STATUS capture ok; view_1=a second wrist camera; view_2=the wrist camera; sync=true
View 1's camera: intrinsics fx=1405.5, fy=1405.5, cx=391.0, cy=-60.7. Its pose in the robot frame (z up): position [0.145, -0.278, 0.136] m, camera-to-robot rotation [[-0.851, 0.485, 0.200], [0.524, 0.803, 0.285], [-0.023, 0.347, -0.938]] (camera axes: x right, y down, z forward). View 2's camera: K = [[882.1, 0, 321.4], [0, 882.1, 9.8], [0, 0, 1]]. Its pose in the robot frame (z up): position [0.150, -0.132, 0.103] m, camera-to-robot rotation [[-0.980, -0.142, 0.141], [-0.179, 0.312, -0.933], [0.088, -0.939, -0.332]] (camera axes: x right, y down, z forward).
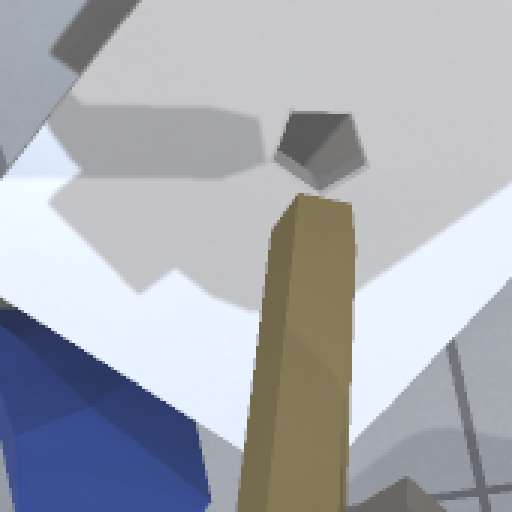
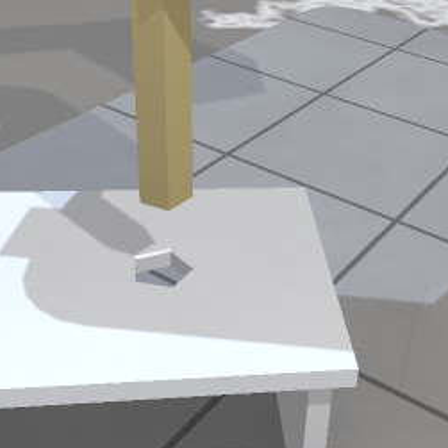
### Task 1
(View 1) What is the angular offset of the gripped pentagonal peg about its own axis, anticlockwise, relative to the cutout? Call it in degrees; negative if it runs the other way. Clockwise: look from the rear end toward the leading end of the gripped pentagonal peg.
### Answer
-12
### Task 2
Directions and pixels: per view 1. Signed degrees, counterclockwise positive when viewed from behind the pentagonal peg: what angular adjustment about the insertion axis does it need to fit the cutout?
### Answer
+12
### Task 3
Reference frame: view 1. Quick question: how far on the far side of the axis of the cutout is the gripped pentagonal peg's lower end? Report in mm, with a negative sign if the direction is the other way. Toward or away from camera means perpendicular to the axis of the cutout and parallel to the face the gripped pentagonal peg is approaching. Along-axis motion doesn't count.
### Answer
0.2
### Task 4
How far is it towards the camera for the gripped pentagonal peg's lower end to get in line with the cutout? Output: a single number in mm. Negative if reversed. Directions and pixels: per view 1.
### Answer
0.2
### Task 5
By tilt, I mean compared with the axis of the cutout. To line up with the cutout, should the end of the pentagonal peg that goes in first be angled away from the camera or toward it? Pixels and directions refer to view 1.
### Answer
away
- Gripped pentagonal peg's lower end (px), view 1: (317, 226)
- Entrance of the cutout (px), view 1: (319, 150)
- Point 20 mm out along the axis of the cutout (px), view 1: (300, 282)
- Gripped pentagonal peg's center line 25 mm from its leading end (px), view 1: (298, 465)
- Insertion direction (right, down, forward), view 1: [0.02, -0.35, 0.94]
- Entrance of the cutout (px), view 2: (161, 267)
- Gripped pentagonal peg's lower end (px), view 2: (165, 195)
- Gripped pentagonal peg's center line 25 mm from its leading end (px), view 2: (160, 26)
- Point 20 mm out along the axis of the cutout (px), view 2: (165, 138)
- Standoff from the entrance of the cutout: 11.9 mm
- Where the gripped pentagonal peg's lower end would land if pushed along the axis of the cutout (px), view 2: (163, 270)
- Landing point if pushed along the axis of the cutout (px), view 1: (327, 153)
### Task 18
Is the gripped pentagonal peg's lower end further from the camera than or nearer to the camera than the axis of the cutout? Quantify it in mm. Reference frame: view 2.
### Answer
Nearer, 0.7 mm
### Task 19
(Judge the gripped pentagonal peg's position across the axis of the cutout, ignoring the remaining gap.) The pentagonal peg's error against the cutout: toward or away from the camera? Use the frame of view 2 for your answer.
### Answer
Toward
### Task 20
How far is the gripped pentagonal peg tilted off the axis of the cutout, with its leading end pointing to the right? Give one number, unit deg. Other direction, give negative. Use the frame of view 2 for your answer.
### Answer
3
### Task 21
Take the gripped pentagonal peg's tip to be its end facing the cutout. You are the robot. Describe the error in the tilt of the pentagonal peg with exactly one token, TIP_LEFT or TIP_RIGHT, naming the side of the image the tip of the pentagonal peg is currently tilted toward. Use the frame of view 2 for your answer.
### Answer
TIP_RIGHT
